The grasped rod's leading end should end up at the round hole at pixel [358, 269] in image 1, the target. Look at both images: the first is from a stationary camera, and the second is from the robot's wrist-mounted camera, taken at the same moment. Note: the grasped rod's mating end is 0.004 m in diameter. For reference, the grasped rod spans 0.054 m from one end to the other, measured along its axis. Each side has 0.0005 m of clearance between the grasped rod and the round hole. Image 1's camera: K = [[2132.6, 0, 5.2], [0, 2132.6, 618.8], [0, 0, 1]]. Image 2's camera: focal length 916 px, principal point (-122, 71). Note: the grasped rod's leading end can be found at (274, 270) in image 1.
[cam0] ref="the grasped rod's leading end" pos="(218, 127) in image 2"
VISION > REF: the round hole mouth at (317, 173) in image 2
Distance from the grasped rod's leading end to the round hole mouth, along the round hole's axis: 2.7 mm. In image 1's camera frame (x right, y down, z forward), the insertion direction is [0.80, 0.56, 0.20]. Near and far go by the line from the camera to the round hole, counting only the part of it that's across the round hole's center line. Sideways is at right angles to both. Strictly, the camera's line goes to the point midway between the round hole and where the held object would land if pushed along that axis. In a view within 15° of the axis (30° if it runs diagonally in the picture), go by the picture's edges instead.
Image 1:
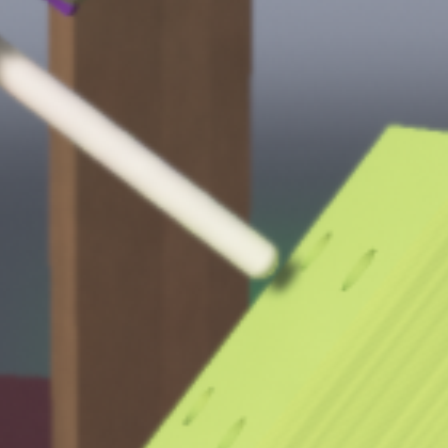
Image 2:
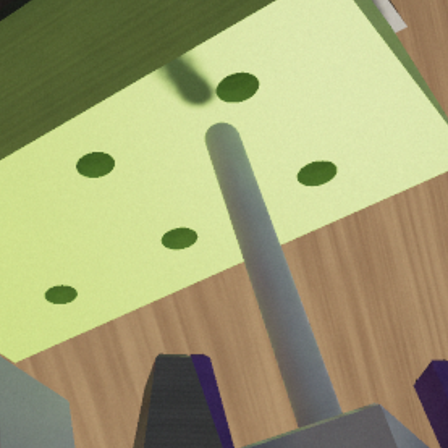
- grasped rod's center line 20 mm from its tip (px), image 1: (123, 155)
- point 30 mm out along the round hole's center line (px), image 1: (112, 79)
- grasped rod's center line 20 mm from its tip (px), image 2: (265, 263)
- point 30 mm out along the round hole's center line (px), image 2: (410, 385)
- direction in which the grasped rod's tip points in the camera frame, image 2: [0.03, -0.67, 0.74]
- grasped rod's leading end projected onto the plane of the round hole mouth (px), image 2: (212, 111)
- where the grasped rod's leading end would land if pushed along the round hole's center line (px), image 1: (294, 285)
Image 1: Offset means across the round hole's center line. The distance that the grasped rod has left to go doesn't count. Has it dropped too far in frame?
Yes
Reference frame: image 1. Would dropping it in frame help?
No
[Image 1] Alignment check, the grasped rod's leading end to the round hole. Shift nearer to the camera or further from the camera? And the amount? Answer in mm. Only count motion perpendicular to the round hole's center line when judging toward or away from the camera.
19 mm nearer
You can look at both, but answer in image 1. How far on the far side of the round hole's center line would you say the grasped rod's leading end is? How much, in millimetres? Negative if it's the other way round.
19
